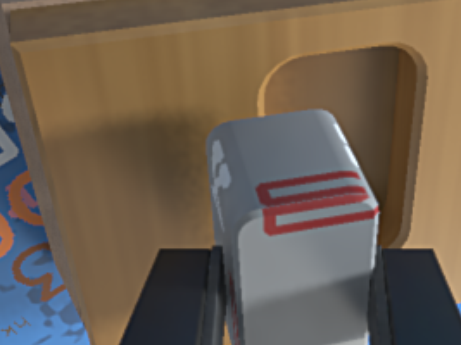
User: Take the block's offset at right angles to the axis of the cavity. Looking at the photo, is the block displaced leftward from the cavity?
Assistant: Yes
